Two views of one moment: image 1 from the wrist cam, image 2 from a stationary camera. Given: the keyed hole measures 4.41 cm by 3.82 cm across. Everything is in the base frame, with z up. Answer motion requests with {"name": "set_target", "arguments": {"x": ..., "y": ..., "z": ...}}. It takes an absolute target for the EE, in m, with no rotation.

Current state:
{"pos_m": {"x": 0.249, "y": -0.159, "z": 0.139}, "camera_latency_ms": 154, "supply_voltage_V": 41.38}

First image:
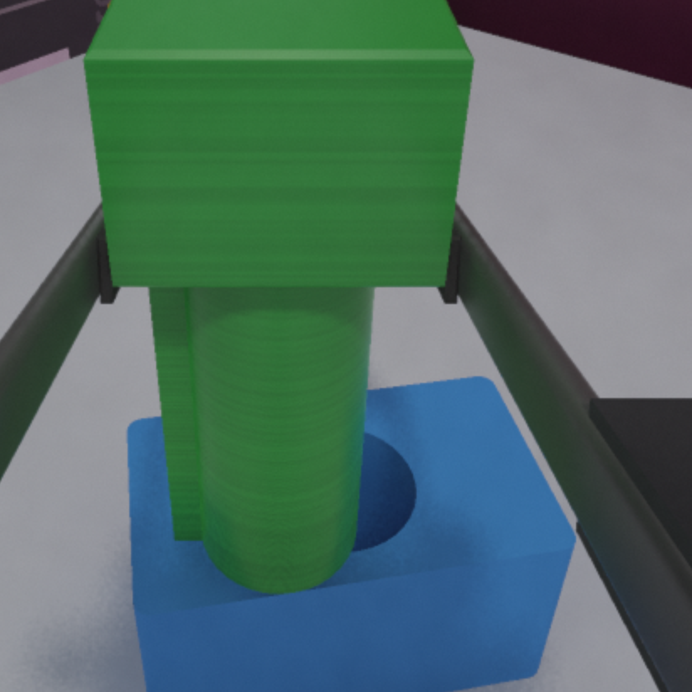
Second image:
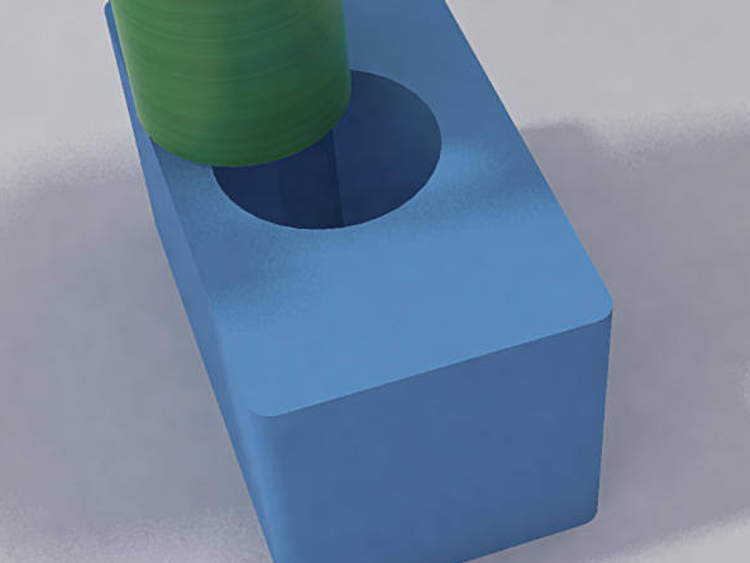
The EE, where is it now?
{"x": 0.249, "y": -0.159, "z": 0.139}
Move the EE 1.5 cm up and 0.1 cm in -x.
{"name": "set_target", "arguments": {"x": 0.248, "y": -0.159, "z": 0.154}}
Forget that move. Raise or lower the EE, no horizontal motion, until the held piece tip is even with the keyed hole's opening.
{"name": "set_target", "arguments": {"x": 0.249, "y": -0.159, "z": 0.138}}
